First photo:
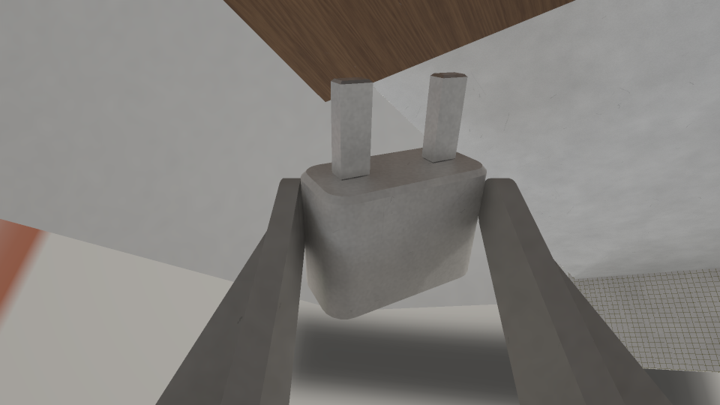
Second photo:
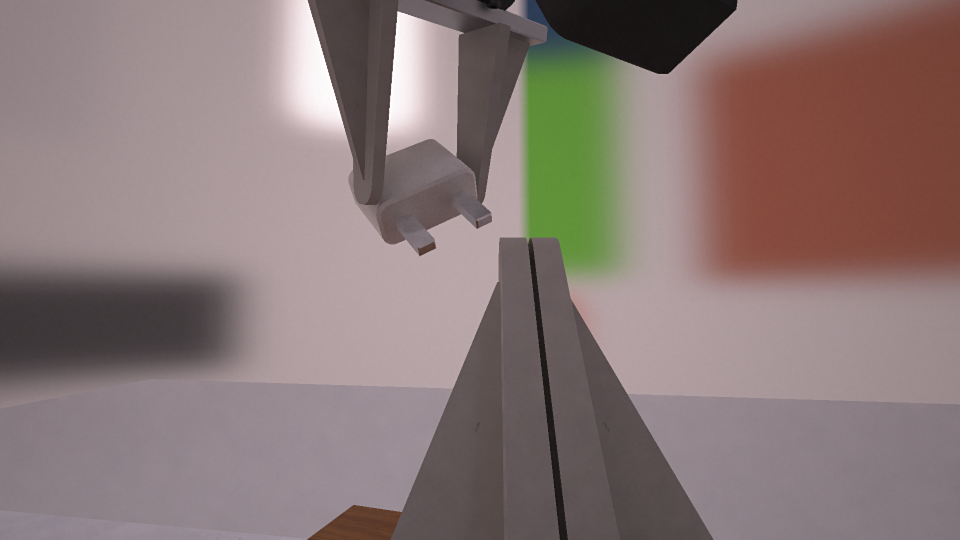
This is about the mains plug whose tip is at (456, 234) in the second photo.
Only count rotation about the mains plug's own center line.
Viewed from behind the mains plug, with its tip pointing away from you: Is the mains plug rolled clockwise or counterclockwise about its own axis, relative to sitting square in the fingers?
Clockwise
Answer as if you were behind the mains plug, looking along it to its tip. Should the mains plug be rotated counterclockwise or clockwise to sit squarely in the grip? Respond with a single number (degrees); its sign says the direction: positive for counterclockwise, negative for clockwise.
28
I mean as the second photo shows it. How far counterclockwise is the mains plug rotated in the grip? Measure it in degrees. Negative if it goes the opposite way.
28
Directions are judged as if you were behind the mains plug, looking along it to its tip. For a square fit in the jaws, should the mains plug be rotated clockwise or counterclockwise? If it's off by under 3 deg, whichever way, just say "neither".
Counterclockwise
